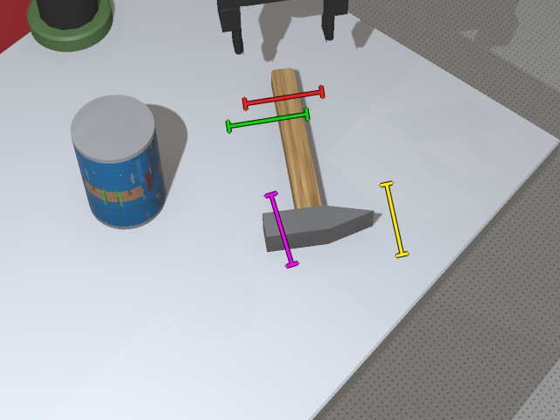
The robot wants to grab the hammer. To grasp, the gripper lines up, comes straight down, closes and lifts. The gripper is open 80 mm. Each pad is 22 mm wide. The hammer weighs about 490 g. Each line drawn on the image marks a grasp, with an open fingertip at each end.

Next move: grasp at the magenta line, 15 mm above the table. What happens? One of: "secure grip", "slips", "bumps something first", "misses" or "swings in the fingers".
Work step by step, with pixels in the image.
Open fingertips: [271, 194] and [292, 264]
Way in: clear.
The fingers overlap it by 11 mm from their tips.
Width at the pads: 28 mm
Once gripped, the pads press on it head-on.
Weight: about 490 g
Center of mass: [307, 217], 28 mm horizontally from the middle of where it's gripped
The pads can hold that.
Answer: secure grip
